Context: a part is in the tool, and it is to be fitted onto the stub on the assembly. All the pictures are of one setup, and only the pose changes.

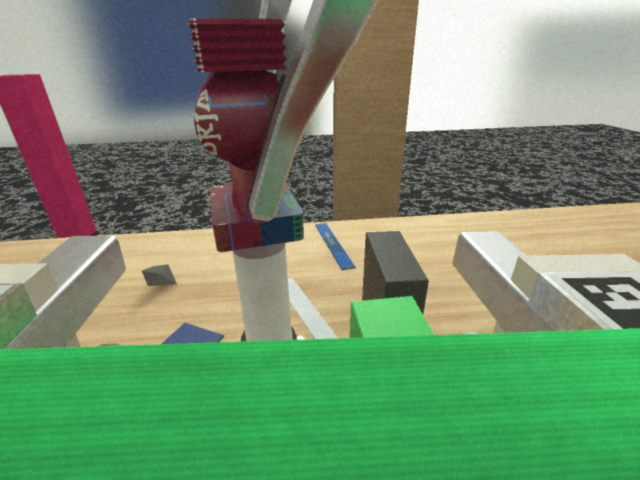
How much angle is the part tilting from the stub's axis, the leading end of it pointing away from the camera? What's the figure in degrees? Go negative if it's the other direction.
0

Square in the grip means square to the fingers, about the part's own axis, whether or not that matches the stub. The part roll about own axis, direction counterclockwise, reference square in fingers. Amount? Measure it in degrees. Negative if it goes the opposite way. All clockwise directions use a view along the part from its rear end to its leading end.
0

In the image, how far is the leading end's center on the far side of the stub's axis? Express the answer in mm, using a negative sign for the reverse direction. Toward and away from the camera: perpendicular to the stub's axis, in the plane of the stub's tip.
0.0

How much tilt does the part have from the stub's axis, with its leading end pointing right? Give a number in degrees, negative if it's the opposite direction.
0

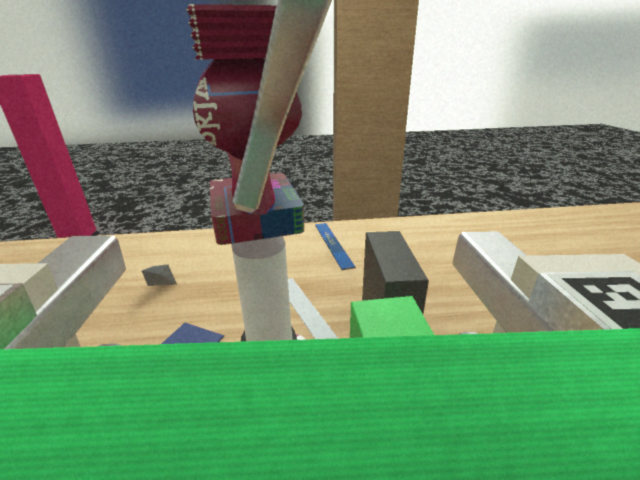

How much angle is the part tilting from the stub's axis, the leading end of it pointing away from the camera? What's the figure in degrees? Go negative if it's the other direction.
0

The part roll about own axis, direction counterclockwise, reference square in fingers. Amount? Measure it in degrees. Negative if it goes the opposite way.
+9

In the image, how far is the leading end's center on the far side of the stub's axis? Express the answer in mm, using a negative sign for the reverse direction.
-0.2

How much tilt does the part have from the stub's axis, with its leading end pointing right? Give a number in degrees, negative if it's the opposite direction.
0

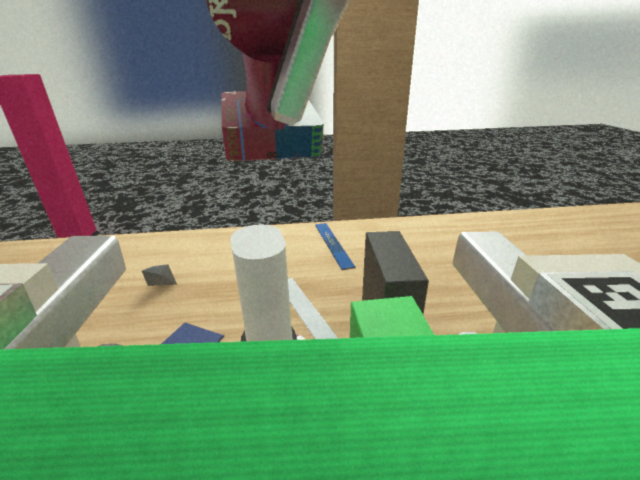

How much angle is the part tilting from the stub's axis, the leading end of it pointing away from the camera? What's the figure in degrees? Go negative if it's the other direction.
+9

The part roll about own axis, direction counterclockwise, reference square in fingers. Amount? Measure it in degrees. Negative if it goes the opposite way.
-4

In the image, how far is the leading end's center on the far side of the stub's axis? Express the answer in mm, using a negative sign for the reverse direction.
+1.5

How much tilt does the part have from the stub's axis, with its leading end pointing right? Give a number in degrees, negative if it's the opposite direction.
-2

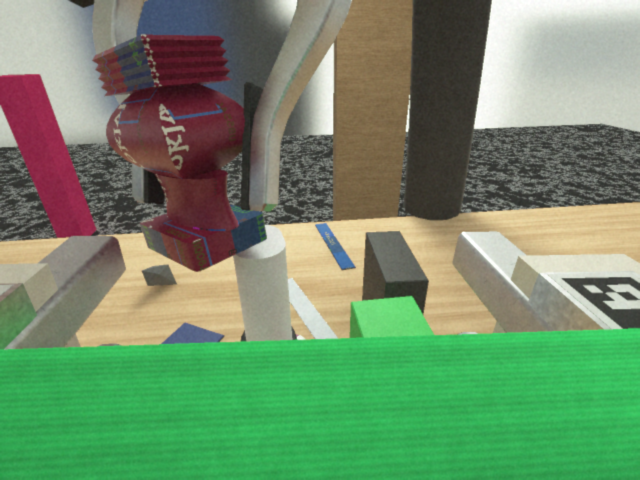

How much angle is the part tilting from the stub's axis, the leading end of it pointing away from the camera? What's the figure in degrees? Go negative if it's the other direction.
-6

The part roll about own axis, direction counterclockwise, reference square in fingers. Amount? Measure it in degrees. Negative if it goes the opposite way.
-15

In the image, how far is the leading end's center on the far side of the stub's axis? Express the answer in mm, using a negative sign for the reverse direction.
-0.8

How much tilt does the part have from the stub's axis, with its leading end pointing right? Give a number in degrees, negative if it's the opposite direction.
+4

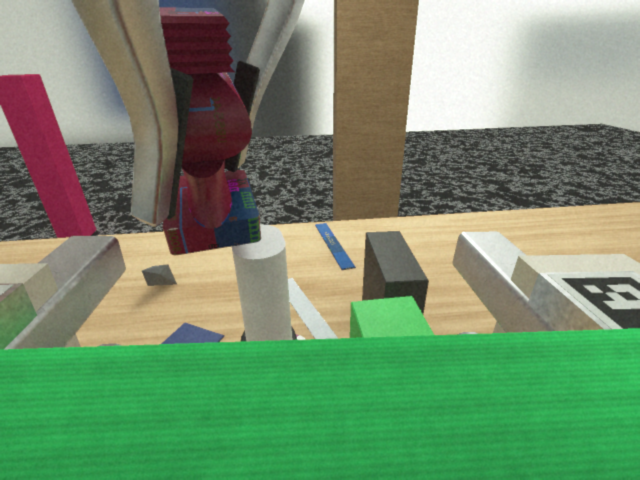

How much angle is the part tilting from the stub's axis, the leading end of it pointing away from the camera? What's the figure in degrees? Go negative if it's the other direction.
+8

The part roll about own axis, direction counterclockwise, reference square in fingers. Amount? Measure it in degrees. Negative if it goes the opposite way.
+30

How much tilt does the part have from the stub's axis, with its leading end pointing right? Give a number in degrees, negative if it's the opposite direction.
0
